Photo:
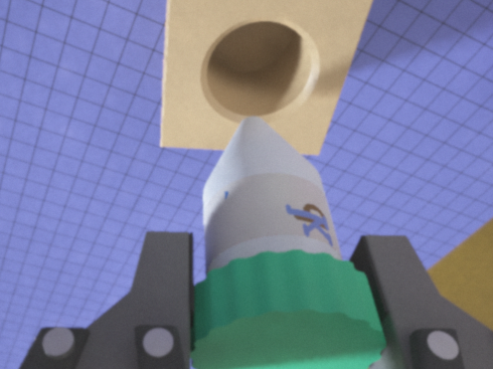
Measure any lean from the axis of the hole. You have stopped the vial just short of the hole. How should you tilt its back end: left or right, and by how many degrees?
Right, 3°
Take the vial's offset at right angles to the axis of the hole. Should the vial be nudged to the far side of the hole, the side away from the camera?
No
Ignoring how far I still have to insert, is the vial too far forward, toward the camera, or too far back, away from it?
It's too far back.
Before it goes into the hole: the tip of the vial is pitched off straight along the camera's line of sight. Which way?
Toward the lens
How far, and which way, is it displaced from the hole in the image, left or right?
5 mm left
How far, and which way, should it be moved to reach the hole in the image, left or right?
5 mm right
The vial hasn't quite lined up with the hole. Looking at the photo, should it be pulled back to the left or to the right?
It should be pulled back to the right.
